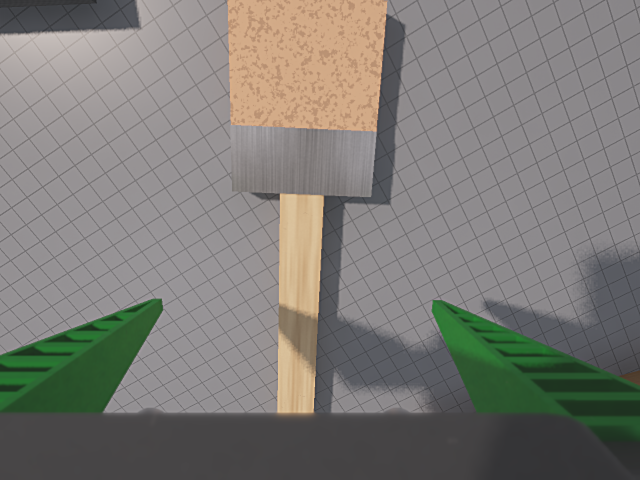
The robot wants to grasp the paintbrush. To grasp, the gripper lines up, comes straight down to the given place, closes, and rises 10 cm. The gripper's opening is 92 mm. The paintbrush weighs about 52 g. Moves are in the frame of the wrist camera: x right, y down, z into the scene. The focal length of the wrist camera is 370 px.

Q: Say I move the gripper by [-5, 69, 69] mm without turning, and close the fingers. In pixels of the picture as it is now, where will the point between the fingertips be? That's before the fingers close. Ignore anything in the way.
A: [296, 412]

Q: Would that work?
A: Yes.
